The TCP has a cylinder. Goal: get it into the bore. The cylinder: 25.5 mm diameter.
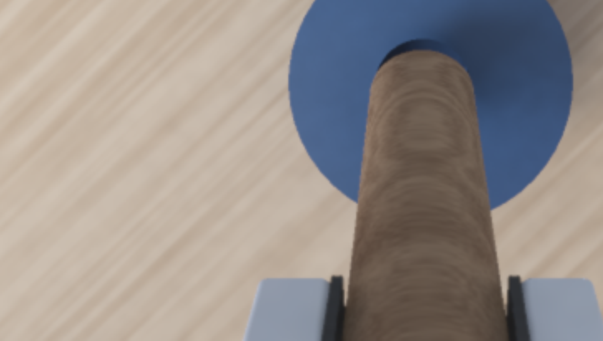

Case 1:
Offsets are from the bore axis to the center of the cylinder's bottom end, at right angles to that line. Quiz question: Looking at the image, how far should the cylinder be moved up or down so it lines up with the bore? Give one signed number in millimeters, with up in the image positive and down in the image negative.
-1 mm
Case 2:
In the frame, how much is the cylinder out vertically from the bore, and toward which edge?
1 mm, toward the top edge
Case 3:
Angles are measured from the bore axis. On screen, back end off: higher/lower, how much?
Lower, 20°
